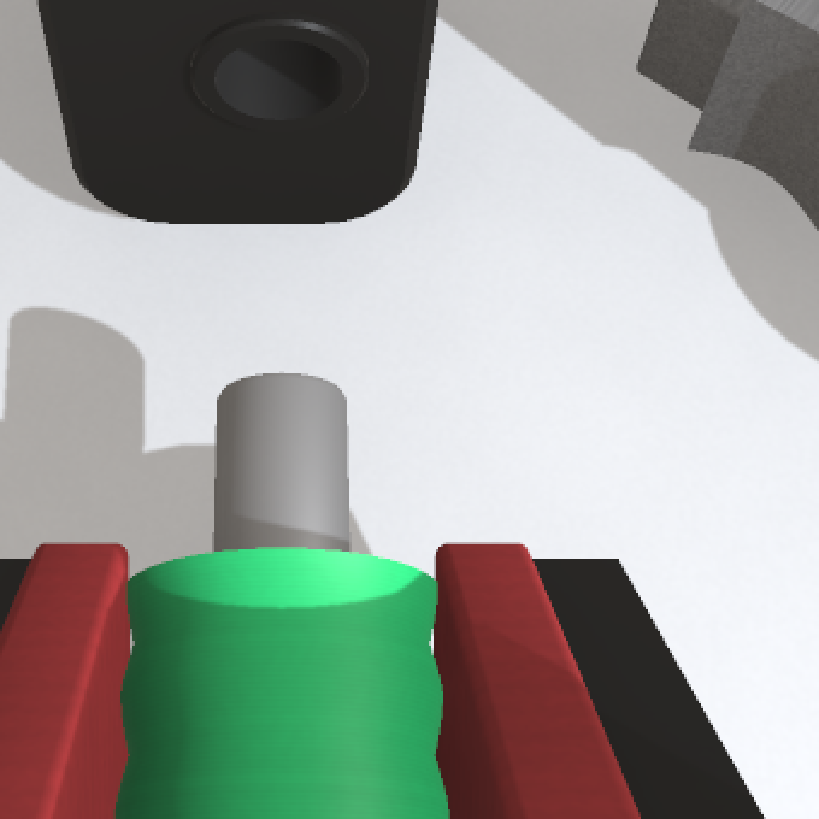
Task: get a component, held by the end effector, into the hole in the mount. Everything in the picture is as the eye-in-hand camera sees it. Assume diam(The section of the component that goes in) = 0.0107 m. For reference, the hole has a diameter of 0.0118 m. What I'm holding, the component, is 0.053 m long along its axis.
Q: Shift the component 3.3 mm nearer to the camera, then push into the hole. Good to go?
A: Not yet. Swing the component's tail end 3° nearer to the camera, pivoting on its tip. Then make that move, and push it straight in.

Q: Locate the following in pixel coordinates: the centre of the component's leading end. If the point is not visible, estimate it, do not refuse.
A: [281, 397]

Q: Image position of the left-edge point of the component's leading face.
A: [220, 397]

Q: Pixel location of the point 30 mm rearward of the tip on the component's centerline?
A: [281, 781]

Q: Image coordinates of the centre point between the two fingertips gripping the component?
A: [281, 679]

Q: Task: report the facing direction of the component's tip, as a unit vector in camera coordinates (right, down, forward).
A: [0.00, -0.88, 0.47]

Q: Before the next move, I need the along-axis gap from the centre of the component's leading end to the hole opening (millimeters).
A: 30.1 mm

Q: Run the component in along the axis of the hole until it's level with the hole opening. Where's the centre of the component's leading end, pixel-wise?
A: [282, 103]

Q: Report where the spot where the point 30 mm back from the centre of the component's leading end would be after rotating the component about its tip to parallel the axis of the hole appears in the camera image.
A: [281, 777]

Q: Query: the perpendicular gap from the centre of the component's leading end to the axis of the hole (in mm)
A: 3.3 mm
